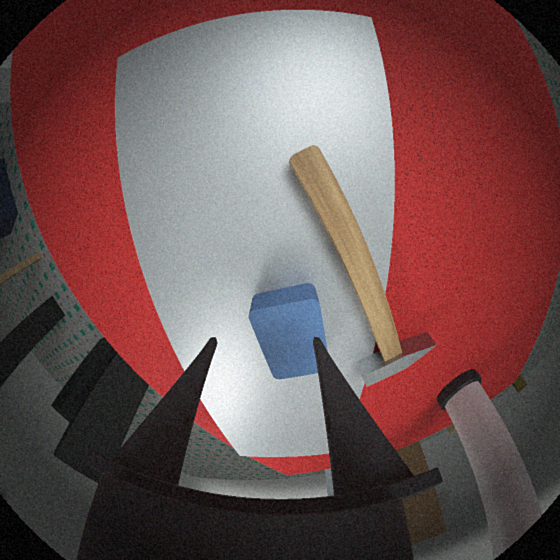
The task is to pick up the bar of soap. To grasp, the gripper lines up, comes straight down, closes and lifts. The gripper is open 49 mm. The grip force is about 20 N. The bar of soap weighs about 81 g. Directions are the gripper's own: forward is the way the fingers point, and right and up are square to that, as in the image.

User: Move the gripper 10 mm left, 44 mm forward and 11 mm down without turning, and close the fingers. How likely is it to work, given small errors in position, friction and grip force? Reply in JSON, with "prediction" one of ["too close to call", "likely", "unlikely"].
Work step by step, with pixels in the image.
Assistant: Open fingertips: [220, 310] and [289, 310]
Their height above the table: 27 mm
Way in: clear.
Between the pads: nothing. They close 3 mm short of it.
Answer: {"prediction": "unlikely"}
